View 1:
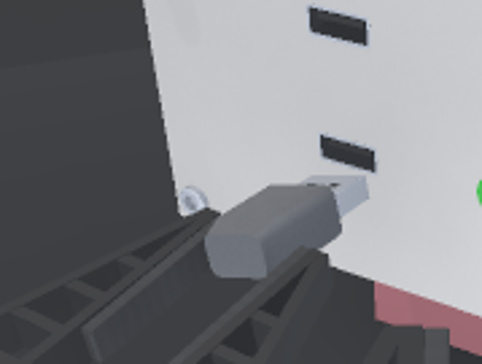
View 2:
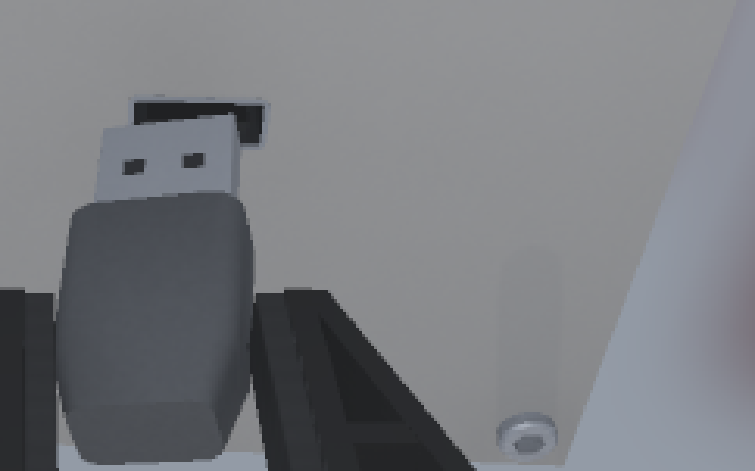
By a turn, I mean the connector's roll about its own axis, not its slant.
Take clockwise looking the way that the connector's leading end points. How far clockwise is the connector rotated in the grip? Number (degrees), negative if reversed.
-15
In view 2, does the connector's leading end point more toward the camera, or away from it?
away
